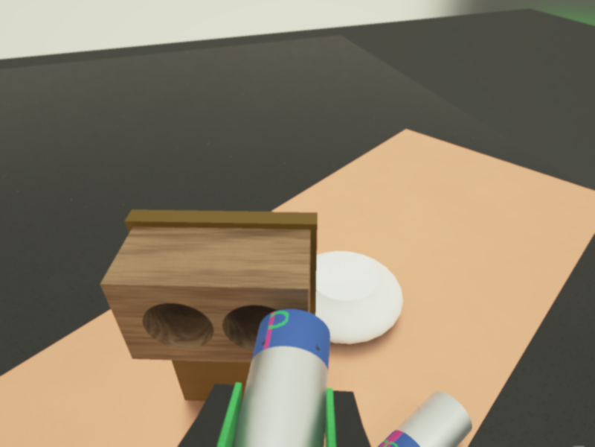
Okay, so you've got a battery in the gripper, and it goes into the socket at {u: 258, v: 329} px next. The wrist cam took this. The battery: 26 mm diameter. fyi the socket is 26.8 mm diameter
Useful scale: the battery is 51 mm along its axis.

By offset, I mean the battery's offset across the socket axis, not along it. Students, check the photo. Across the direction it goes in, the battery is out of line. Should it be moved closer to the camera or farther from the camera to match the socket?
Farther

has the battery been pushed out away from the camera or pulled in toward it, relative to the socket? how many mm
pulled in toward the camera, 4.1 mm

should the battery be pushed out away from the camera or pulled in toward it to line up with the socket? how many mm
pushed out away from the camera, 4.1 mm

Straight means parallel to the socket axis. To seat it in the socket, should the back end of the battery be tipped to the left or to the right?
right

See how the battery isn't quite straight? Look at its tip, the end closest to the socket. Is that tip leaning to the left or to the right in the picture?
Right

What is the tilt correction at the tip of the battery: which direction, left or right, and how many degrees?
Left, 4°

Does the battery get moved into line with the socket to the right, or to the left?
left

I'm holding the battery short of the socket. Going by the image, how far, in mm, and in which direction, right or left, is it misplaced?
13.6 mm, right

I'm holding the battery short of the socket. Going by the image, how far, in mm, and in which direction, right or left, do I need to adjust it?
13.6 mm, left
